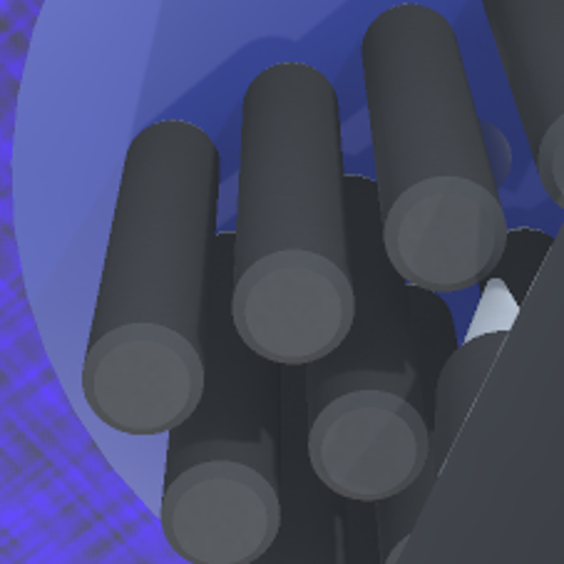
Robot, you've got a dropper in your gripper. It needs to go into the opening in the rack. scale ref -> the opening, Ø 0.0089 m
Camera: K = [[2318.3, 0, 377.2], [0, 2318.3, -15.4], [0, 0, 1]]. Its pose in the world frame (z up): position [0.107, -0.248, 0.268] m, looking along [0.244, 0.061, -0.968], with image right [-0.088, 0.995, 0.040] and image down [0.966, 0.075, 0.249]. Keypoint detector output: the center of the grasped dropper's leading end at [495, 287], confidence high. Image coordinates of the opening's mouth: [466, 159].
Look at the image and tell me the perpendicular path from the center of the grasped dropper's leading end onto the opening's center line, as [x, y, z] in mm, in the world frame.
[3.5, 1.3, 0.0]

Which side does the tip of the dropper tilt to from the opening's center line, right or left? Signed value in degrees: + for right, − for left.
2

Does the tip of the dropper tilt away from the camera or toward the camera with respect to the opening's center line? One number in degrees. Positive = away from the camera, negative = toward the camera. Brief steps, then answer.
Tip at [495, 287]
10 mm back along its center line: [498, 319]
If it were straight, that would be at [507, 336]
The difference has a component of 17.9 px toward the camera
At about 12.16 px/mm, that's 17.9 / 12.16 = 1.5 mm
Its rear end leans asin(1.5 / 10) = 9° that way, so its tip points away from the camera
Answer: 9

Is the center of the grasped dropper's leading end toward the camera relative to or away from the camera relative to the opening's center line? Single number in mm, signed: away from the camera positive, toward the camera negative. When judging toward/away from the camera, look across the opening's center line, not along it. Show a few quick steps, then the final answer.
Tip at [495, 287], opening at [466, 159]
Gap along the axis ≈ 42.4 mm
Pushed straight in, it lands at [457, 125]
Its miss has a component of 35.8 px toward the camera
Scale that way ≈ 9.64 px/mm
Offset = 35.8 / 9.64 = 3.7 mm
Answer: -3.7

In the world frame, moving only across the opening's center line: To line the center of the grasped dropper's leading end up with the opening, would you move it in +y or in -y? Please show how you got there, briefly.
Move right ≈ 0.1 mm, along [-0.32, 0.95, 0.00]
Move away from the camera ≈ 3.7 mm, along [0.95, 0.32, 0.00]
y: 0.1 × 0.95 + 3.7 × 0.32 = 1.3 mm
Answer: +y

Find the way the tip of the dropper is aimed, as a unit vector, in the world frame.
[0.13, 0.08, -0.99]

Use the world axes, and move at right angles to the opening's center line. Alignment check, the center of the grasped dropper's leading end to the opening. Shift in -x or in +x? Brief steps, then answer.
Move right ≈ 0.1 mm, along [-0.32, 0.95, 0.00]
Move away from the camera ≈ 3.7 mm, along [0.95, 0.32, 0.00]
x: 0.1 × -0.32 + 3.7 × 0.95 = 3.5 mm
Answer: +x
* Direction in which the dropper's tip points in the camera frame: [0.03, -0.12, 0.99]
